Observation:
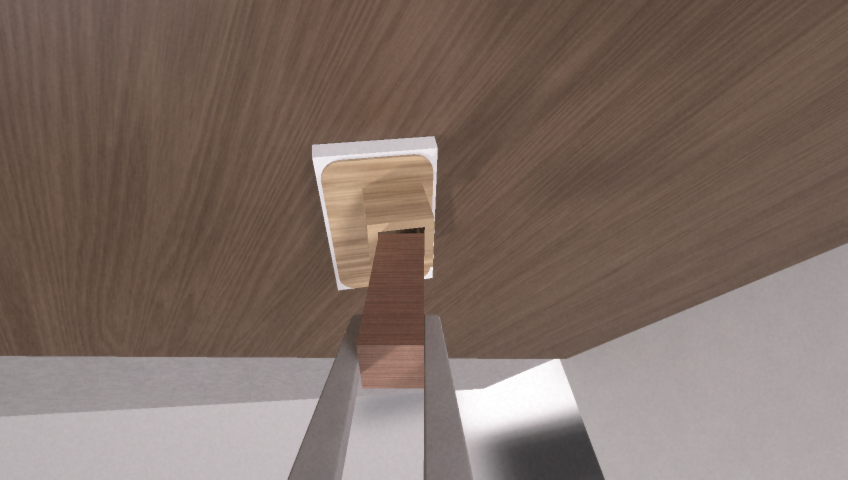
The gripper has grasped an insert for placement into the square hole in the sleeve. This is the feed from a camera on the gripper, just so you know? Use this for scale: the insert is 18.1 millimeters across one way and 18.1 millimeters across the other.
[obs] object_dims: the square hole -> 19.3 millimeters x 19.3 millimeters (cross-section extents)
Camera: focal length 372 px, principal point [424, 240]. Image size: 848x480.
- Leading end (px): [402, 252]
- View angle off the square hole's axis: 41.3 degrees
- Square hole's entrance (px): [402, 247]

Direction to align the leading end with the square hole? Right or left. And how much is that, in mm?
0.5 mm right

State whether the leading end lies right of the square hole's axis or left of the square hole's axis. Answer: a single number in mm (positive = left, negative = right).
0.5

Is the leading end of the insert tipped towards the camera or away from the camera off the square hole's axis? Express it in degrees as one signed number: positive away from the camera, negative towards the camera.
9.9

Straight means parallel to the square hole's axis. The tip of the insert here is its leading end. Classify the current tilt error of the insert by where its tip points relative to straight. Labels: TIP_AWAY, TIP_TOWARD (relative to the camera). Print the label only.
TIP_AWAY

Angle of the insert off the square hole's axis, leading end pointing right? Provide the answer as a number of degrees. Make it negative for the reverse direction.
9.8
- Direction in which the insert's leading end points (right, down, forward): [0.00, -0.52, 0.85]
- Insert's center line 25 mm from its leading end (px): [398, 290]
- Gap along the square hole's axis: 3.2 mm
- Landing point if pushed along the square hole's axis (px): [400, 247]

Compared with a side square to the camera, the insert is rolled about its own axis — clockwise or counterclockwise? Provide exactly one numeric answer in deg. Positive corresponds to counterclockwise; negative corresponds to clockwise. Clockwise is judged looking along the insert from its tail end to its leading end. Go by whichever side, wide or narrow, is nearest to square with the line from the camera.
6.1
